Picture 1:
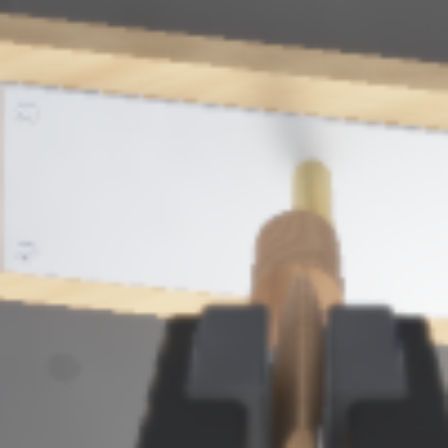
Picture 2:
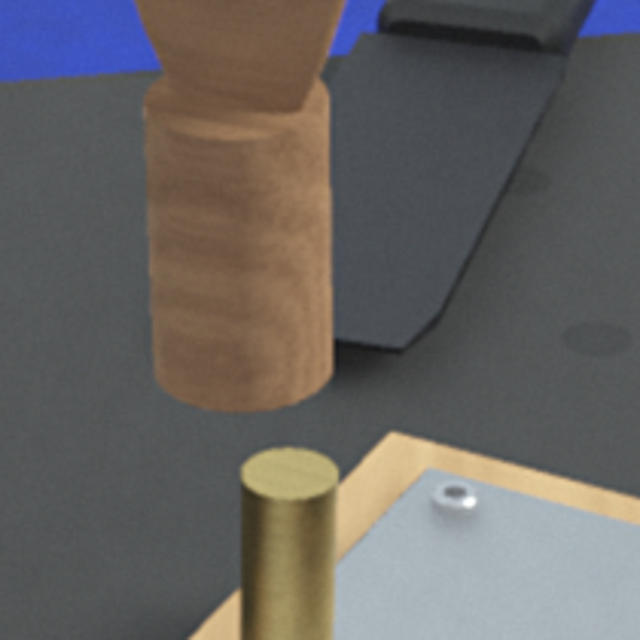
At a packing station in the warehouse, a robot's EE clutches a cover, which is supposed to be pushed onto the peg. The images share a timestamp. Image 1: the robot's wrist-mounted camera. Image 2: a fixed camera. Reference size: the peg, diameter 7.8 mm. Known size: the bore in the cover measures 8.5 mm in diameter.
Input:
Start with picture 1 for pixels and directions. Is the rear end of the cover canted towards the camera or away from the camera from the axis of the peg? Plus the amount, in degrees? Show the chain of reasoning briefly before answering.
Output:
If it were straight, the cover would be seen about 24° from end-on
It's seen about 21° from end-on
Its rear end leans 24 - 21 = 3° towards the camera, so its leading end points away from the camera
Answer: 3° towards
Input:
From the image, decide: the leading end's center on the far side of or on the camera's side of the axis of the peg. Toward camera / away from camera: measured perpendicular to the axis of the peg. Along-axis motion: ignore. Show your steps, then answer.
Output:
Picture 1: leading end at [297, 249], peg at [313, 241]
Picture 2: leading end at [243, 370], peg at [289, 473]
Let g be the gap along the axis, d the offset away from picture 1's camera, and s the offset to the right in picture 1
s ≈ -2.8 mm
In picture 1 it looks 1.2 mm out along the axis: 0.39 g + 0.92 d + 0.02 s = 1.2
In picture 2 it looks 8.2 mm out along the axis: 0.85 g - 0.17 d + 0.5 s = 8.2
Solving: g = 10.7 mm, d = -3.2 mm
Answer: camera's side
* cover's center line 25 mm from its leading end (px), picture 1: [297, 313]
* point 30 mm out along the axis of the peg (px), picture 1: [316, 321]
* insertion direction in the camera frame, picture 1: [0.00, -0.46, 0.89]
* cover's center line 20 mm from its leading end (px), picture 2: [237, 145]
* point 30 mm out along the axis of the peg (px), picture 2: [296, 145]
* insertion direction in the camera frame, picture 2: [0.05, 0.86, 0.51]
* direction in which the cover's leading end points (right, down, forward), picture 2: [0.08, 0.86, 0.50]
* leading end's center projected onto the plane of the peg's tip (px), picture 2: [241, 483]
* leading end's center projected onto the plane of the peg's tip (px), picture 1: [297, 224]
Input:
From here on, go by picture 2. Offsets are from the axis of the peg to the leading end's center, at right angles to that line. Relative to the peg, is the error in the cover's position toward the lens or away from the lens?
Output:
Toward the lens
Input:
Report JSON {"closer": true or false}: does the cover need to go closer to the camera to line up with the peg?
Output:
{"closer": false}
